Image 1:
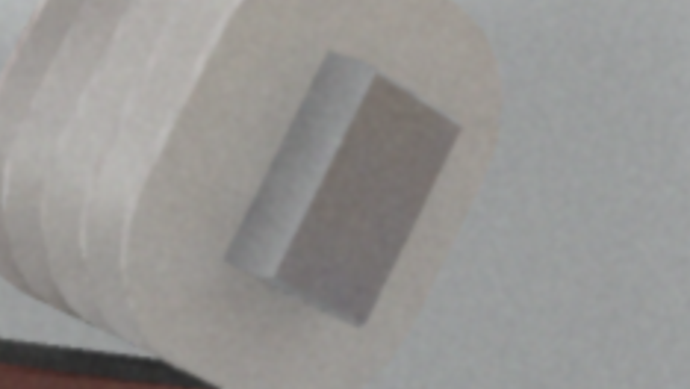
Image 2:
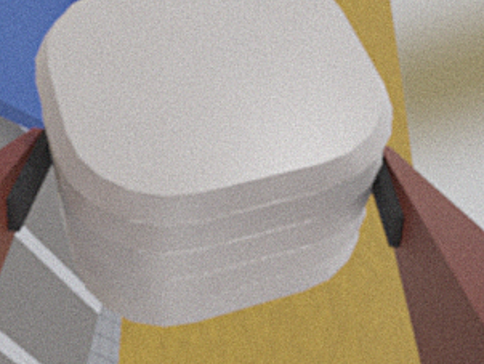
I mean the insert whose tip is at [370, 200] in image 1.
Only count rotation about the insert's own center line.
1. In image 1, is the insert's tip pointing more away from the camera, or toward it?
Toward
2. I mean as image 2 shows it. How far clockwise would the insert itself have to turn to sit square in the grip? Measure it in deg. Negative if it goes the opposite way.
20
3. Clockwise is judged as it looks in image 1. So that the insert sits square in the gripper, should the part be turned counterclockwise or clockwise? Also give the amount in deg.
Counterclockwise, 20 degrees
